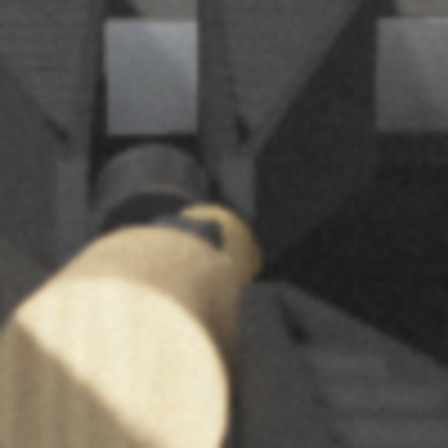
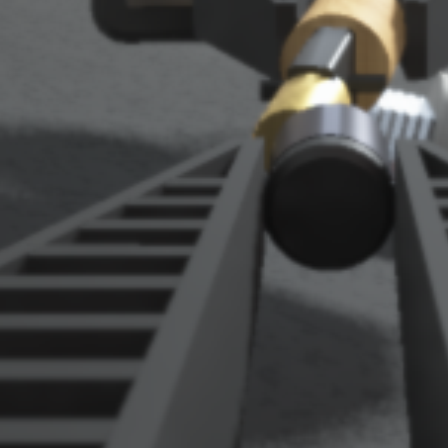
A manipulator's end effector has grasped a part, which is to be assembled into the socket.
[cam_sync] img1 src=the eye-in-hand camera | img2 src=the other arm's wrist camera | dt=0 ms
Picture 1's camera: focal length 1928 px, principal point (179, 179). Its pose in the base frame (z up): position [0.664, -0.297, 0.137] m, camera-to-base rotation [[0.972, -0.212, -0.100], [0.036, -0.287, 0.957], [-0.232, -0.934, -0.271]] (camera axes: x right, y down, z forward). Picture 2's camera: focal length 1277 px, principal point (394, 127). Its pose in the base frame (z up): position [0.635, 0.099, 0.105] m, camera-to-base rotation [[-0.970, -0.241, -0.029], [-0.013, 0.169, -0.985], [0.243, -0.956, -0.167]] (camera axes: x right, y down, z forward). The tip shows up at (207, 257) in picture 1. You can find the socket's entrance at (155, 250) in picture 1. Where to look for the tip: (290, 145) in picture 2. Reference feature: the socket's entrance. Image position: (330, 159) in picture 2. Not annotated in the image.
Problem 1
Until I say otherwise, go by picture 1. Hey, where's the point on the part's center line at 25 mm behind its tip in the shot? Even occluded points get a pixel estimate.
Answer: (177, 298)
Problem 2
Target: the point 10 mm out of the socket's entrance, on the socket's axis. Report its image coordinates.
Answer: (155, 271)
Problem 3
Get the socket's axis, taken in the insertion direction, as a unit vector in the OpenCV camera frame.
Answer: [-0.02, -0.20, 0.98]
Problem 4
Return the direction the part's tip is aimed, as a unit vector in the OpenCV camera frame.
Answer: [0.14, -0.13, 0.98]
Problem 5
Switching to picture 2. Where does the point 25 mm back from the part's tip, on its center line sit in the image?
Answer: (319, 95)
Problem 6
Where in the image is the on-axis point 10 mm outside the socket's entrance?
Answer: (331, 140)
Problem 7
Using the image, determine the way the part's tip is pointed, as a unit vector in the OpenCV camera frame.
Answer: [-0.12, 0.32, -0.94]
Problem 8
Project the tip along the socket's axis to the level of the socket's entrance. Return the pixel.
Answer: (289, 155)
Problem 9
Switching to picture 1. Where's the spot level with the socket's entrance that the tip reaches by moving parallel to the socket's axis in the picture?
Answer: (205, 246)
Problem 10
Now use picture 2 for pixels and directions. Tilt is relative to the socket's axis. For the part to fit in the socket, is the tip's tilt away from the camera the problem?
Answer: Yes
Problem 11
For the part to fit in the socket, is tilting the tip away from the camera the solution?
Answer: No
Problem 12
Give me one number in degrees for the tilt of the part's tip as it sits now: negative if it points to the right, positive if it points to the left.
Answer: +8.4°
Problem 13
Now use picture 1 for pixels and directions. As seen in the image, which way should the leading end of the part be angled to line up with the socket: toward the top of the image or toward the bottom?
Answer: top
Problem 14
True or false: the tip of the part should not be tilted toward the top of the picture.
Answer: False
